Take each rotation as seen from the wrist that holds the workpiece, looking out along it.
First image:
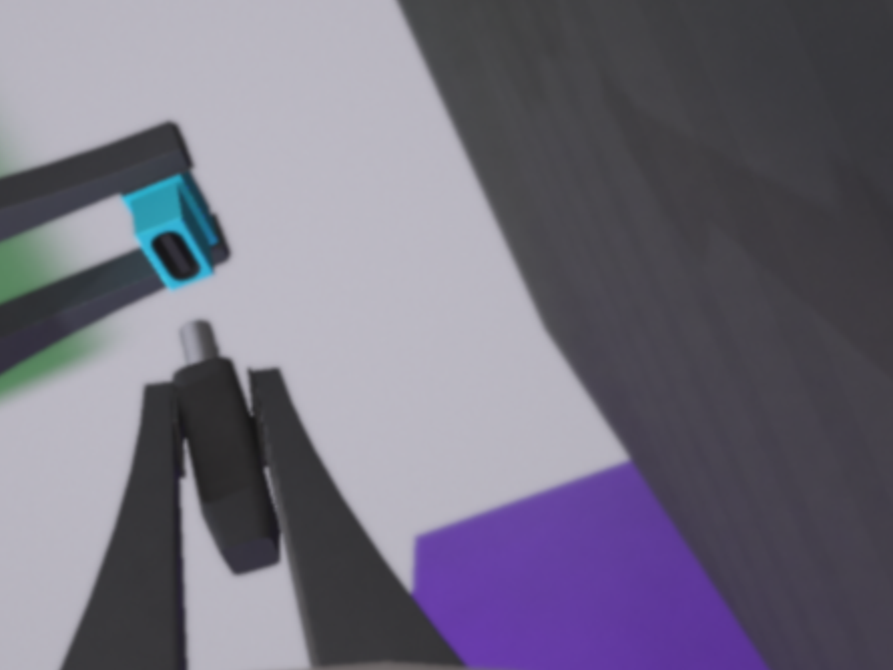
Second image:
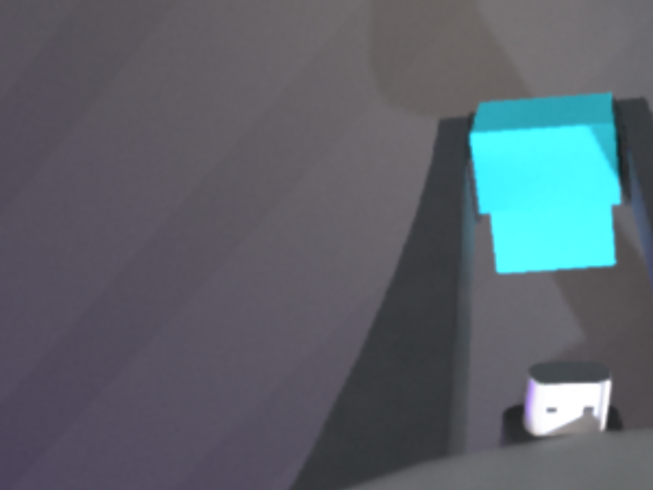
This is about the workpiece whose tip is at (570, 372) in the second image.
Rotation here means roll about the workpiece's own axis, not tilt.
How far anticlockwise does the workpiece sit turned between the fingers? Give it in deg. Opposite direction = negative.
+7
